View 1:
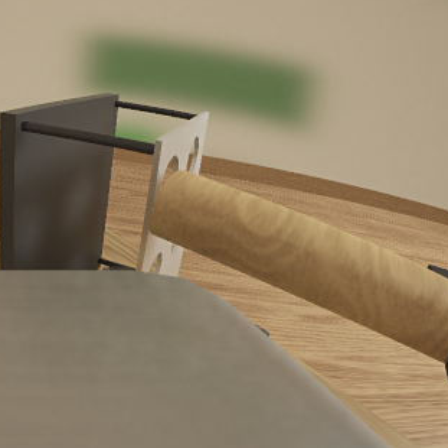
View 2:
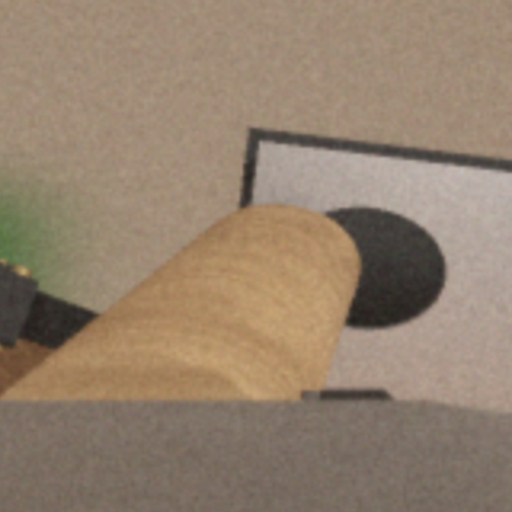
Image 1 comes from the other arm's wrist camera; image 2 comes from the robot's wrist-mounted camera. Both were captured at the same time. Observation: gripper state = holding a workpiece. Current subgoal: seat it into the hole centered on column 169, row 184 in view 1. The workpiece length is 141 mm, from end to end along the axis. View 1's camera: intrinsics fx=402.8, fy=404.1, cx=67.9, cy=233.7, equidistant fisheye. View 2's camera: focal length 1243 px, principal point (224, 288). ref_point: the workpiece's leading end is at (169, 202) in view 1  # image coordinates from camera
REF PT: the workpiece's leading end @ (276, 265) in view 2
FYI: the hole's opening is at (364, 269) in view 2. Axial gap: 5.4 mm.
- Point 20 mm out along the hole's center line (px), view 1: (208, 194)
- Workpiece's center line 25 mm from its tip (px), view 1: (221, 222)
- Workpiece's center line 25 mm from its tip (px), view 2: (261, 286)
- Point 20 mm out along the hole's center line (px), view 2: (374, 281)
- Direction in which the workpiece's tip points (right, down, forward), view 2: [0.16, -0.19, 0.97]
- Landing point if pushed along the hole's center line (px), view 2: (275, 262)
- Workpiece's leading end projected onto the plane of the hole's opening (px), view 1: (157, 199)
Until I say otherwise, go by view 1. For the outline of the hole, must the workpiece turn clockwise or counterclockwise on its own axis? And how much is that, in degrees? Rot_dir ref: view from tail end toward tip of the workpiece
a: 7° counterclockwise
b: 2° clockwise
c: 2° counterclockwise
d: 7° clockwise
d
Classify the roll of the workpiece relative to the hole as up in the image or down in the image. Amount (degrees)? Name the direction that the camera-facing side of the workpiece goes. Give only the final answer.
7° down
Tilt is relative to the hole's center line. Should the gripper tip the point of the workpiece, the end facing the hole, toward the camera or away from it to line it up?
Toward the camera
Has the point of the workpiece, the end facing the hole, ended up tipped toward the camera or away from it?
Away from it
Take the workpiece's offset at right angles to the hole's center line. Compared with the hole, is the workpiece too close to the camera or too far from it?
Too close
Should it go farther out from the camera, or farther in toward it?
Farther out from the camera, 19 mm.
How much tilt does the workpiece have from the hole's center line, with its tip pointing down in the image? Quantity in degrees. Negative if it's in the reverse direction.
-6
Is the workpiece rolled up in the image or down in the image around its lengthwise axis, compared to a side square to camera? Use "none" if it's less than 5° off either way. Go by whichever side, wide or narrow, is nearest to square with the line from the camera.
Down
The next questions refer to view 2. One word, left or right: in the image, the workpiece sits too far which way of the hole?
left
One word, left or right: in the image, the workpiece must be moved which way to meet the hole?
right
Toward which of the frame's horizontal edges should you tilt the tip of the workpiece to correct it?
Toward the bottom edge
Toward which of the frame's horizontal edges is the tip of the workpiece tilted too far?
Toward the top edge
